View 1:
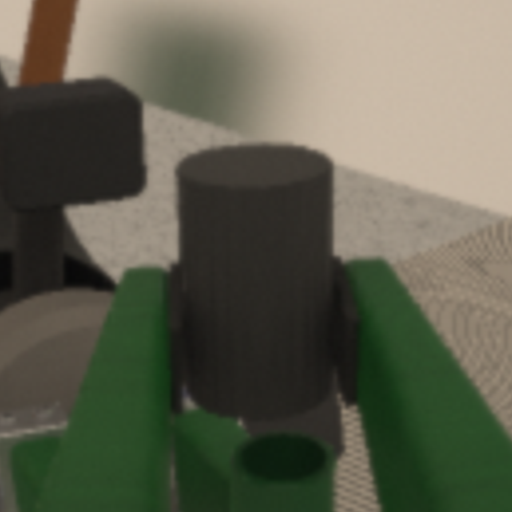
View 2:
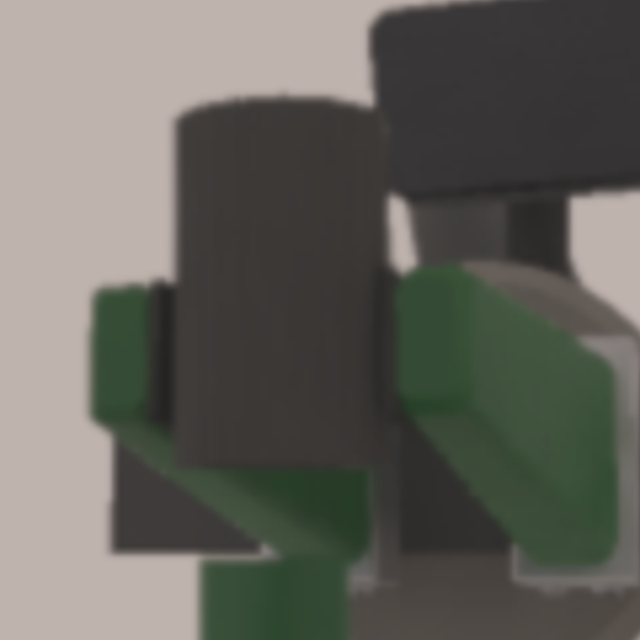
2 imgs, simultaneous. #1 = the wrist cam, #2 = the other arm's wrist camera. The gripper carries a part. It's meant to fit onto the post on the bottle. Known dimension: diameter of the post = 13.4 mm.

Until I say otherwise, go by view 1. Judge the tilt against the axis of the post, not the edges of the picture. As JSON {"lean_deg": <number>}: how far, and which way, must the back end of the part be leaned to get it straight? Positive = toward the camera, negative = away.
{"lean_deg": 2.3}
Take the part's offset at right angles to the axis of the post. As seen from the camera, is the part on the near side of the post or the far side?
far
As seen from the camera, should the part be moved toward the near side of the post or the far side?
near
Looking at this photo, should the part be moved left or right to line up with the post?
It should be moved right.
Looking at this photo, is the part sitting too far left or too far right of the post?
It's sitting too far left.
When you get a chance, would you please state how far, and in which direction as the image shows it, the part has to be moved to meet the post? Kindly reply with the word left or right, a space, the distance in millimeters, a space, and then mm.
right 3 mm
